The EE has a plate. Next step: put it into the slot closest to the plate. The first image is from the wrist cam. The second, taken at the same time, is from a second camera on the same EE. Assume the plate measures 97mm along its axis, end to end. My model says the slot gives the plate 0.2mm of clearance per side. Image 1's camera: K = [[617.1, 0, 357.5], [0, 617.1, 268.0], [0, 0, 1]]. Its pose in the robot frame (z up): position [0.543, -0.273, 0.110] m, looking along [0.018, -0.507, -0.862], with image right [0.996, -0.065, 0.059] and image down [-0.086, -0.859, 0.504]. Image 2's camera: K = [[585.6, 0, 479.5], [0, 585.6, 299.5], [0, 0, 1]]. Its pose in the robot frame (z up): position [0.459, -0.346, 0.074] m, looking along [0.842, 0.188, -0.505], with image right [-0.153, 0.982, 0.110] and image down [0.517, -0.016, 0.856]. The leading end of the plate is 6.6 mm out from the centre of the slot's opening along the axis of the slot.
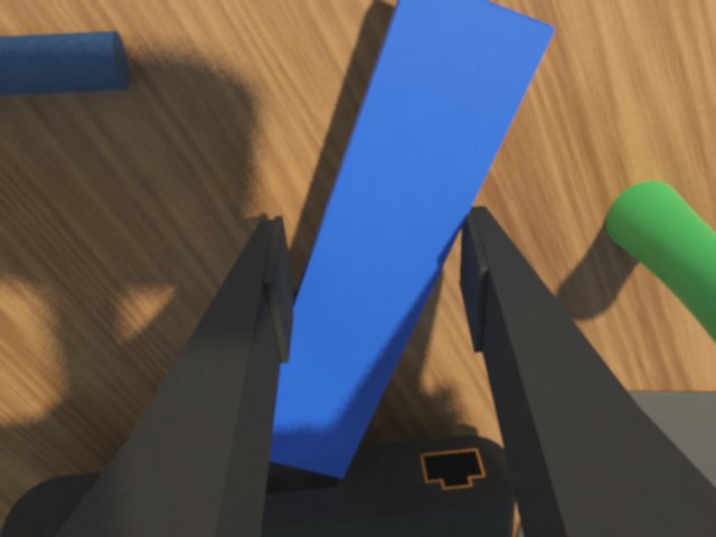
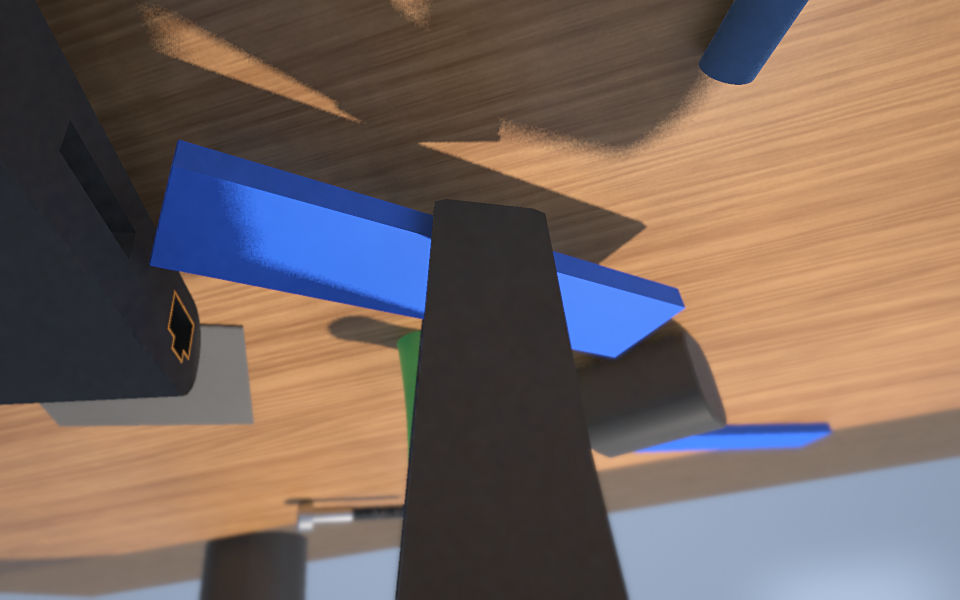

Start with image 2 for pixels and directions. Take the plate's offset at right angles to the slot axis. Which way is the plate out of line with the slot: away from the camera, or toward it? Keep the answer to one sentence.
It is out of line away from the camera.
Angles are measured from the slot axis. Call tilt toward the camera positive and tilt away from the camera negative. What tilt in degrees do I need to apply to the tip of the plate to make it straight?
-18°
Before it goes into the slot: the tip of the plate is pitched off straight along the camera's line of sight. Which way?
Toward the lens
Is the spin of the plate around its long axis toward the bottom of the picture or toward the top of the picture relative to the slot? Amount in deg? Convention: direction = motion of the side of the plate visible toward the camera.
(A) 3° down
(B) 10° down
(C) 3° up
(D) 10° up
C
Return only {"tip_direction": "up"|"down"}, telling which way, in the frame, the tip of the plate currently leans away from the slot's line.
{"tip_direction": "up"}
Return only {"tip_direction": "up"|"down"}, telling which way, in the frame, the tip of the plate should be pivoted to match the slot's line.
{"tip_direction": "down"}
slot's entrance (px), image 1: [287, 482]
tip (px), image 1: [294, 458]
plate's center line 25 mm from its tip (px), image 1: [329, 372]
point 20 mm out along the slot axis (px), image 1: [273, 415]
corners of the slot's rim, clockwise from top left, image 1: [237, 477], [337, 467], [337, 486], [235, 497]
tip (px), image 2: [162, 206]
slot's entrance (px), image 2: [102, 197]
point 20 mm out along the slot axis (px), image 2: [257, 198]
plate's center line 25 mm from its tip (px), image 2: [333, 248]
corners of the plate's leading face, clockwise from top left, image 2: [177, 139], [171, 165], [148, 265], [154, 240]
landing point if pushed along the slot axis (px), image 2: [110, 206]
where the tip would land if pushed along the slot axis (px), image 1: [298, 479]
